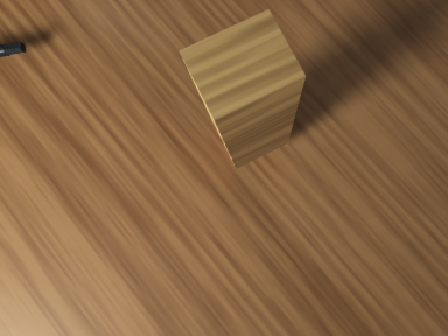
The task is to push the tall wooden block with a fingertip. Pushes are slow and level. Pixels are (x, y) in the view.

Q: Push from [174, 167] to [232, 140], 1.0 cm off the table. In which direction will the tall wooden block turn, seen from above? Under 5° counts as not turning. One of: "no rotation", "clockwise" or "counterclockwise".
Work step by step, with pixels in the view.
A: In the view, it goes mostly right.
The center of mass is at [248, 109]. Projected to the push's height, it's at [251, 132].
The push's line passes through the center of mass.
Pushing right, through the center of mass, slides it with almost no turn.
Answer: no rotation
